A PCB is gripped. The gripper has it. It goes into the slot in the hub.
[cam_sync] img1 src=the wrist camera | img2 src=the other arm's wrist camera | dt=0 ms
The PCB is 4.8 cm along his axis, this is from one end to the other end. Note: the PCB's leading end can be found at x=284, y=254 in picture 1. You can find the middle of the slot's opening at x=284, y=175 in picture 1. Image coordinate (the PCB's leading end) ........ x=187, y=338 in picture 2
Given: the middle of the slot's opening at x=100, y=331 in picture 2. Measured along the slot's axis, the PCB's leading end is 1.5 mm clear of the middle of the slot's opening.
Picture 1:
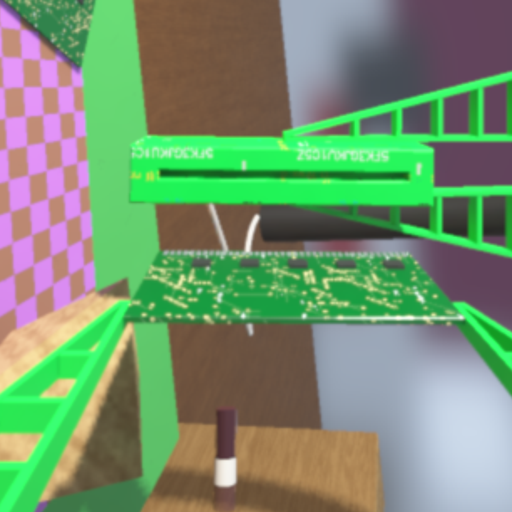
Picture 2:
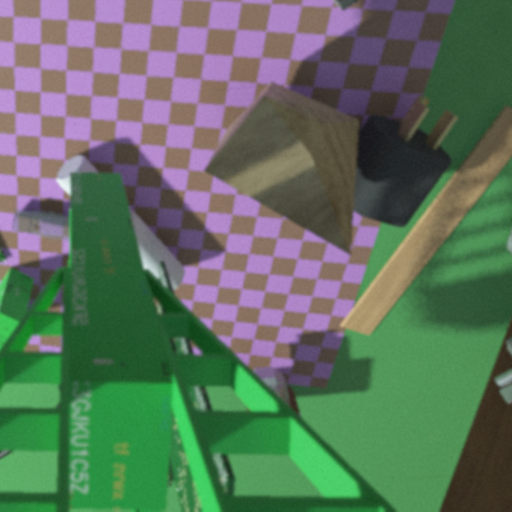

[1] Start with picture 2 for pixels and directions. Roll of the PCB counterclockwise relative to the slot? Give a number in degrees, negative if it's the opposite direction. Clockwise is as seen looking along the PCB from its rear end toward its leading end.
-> 0
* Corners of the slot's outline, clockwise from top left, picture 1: x=160, y=169, x=407, y=172, x=407, y=182, x=159, y=178
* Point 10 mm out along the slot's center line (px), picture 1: x=286, y=181
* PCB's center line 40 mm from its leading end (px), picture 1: x=293, y=307
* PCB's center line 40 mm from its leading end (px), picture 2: x=179, y=463
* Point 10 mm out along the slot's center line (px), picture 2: x=99, y=363
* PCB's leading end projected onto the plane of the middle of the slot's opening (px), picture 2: x=187, y=333
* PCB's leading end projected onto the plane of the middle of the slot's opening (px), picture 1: x=284, y=252
